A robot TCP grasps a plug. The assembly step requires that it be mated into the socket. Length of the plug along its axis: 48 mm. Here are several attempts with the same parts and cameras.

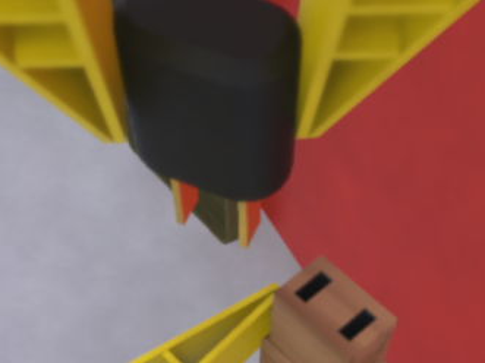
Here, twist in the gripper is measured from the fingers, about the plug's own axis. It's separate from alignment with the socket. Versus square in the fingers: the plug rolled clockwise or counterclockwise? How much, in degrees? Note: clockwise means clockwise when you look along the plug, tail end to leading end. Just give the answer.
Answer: 26° clockwise
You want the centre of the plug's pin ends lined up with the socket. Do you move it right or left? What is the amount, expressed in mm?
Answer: 24.2 mm right
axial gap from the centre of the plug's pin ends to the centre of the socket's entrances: 21.5 mm

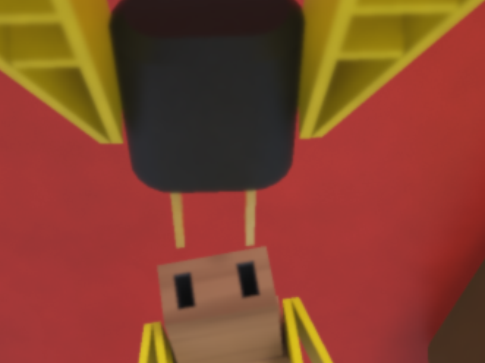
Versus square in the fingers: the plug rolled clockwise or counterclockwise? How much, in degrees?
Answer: 0°
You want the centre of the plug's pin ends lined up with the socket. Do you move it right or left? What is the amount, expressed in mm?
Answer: 1.7 mm left
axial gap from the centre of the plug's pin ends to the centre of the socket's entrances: 11.8 mm

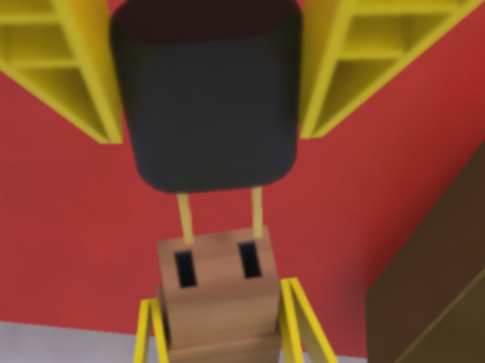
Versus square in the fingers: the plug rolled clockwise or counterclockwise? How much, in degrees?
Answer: 2° counterclockwise
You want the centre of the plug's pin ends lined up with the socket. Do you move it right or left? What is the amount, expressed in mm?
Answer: 0.9 mm left
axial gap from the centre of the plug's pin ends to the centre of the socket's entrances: 9.1 mm

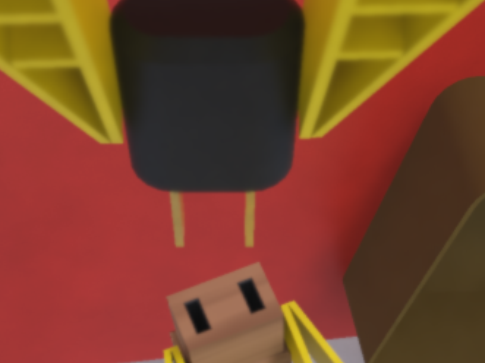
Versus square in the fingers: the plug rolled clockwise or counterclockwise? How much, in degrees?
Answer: 2° clockwise
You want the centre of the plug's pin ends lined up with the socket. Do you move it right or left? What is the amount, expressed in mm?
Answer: 0.1 mm left
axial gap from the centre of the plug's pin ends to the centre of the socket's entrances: 29.6 mm

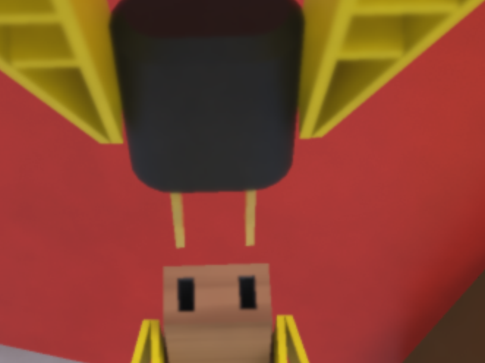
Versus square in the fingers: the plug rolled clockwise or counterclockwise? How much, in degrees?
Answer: 0°
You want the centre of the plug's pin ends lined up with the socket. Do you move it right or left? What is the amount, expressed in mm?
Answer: 0.0 mm
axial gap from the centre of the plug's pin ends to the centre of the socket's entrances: 19.6 mm

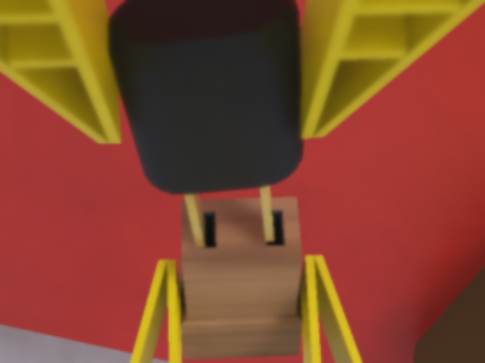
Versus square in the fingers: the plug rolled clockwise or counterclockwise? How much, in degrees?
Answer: 0°
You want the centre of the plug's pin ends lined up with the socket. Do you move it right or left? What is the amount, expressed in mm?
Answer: 1.1 mm right
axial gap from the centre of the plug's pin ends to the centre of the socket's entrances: 1.2 mm

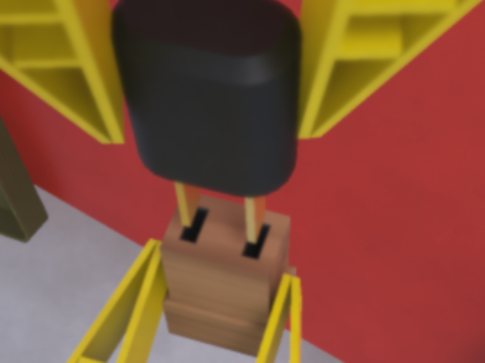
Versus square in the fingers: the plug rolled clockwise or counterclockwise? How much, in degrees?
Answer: 20° clockwise
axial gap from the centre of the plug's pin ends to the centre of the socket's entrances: 6.4 mm

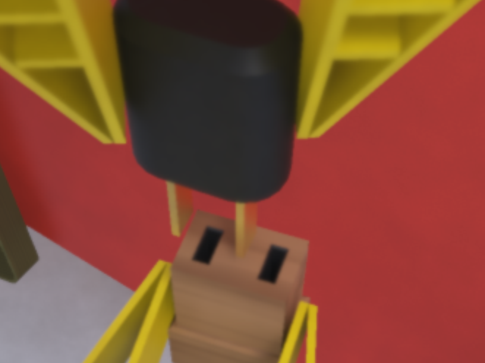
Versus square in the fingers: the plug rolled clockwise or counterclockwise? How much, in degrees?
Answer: 25° clockwise
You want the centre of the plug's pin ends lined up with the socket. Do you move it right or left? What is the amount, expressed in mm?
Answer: 4.8 mm right
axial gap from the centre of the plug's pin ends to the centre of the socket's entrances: 0.9 mm
